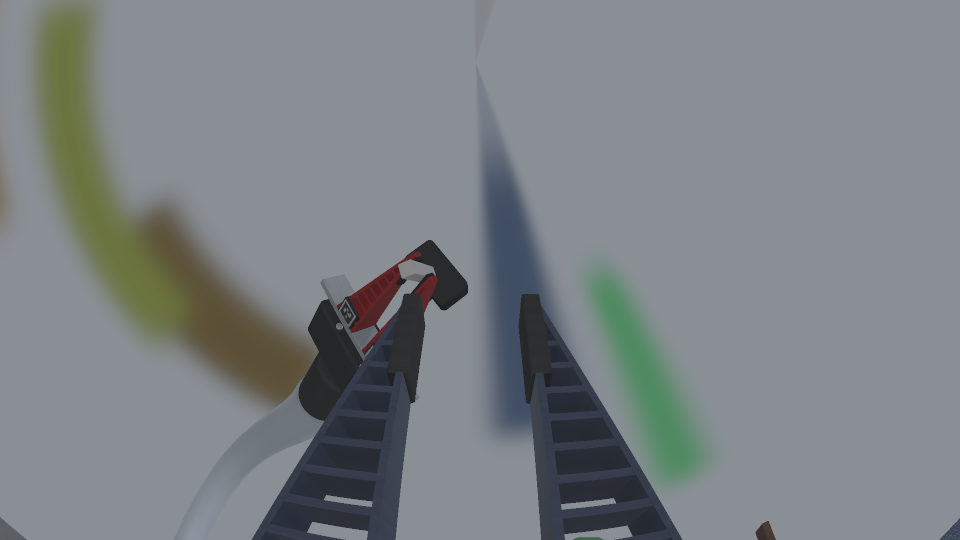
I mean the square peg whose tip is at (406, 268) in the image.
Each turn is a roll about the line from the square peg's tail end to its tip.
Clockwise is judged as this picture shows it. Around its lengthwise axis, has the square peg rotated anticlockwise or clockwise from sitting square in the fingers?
Clockwise
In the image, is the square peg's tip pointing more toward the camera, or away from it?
Toward
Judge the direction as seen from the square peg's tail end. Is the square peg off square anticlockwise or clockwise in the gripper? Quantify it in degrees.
Anticlockwise, 17°
